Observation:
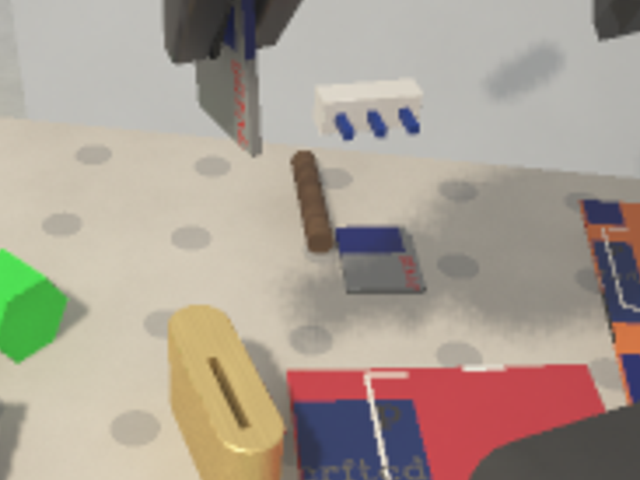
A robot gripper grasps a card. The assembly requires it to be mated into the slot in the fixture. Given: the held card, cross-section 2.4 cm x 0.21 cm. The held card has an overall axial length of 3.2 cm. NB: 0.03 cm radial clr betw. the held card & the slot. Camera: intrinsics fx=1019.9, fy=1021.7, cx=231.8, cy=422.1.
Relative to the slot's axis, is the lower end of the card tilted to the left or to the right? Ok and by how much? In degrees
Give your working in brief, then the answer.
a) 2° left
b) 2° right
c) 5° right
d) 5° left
Lower end at (229, 130)
10 mm back along its center line: (225, 77)
If it were straight, that would be at (230, 79)
The difference has a component of 5.1 px to the left
At about 5.62 px/mm, that's 5.1 / 5.62 = 0.9 mm
Its top leans asin(0.9 / 10) = 5° that way, so its lower end points to the right
=> c

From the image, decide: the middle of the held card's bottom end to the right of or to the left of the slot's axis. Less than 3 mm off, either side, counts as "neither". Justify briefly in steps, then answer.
Lower end at (229, 130), slot at (228, 391)
Gap along the axis ≈ 68.0 mm
Pushed straight in, it lands at (224, 392)
Its miss has a component of 3.7 px to the left
Scale that way ≈ 4.29 px/mm
Offset = 3.7 / 4.29 = 0.9 mm
=> neither

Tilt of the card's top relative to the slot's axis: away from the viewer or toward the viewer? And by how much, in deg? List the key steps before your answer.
If it were straight, the card would be seen about 60° from end-on
It's seen about 64° from end-on
Its top leans 64 - 60 = 4° away from the viewer, so its lower end points toward the viewer
=> Away, 4°

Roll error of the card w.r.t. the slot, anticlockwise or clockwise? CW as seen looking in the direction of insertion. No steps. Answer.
Anticlockwise

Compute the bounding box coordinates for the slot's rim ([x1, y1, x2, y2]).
[206, 356, 251, 429]
